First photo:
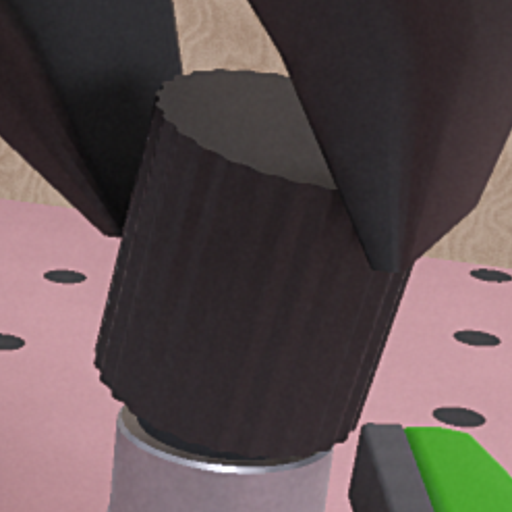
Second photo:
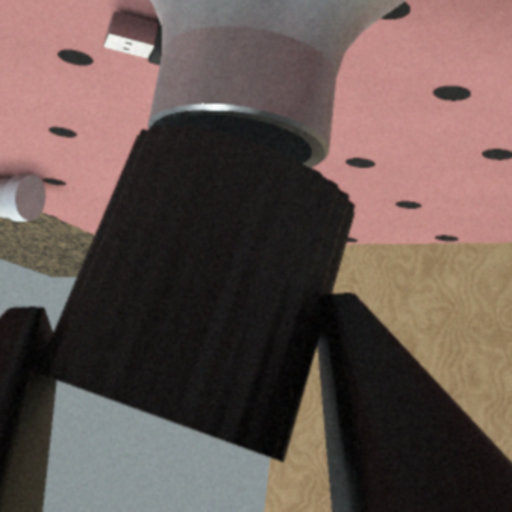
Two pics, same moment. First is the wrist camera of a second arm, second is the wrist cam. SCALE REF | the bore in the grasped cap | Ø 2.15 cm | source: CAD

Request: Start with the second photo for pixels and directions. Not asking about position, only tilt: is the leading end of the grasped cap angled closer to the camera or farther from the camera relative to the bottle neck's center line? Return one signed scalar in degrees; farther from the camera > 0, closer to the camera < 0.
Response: -1
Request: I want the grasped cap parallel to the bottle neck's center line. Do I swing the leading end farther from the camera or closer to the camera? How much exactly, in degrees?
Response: 1 degree farther
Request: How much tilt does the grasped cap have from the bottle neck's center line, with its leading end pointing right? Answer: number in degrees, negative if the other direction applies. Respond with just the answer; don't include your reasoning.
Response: 11
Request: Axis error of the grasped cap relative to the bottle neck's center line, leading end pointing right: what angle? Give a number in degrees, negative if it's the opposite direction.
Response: 11
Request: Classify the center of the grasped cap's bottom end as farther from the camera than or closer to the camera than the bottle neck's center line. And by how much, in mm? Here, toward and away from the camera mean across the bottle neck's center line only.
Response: 0.8 mm farther
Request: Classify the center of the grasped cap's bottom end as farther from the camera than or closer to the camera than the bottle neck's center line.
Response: Farther
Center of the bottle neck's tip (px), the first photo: [225, 422]
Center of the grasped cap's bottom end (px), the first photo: [226, 382]
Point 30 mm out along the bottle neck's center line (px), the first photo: [261, 108]
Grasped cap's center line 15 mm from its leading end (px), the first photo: [267, 241]
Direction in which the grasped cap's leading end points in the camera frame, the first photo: [-0.17, 0.82, 0.55]
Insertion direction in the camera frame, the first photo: [-0.04, 0.90, 0.44]
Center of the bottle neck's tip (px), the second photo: [237, 144]
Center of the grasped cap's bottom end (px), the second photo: [244, 178]
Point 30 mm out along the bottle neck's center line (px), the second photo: [194, 432]
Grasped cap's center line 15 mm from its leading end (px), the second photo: [198, 308]
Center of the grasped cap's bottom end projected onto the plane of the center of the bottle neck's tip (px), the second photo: [248, 148]
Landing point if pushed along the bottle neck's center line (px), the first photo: [222, 416]
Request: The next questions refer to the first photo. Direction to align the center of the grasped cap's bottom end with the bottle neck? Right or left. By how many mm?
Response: 0.4 mm right
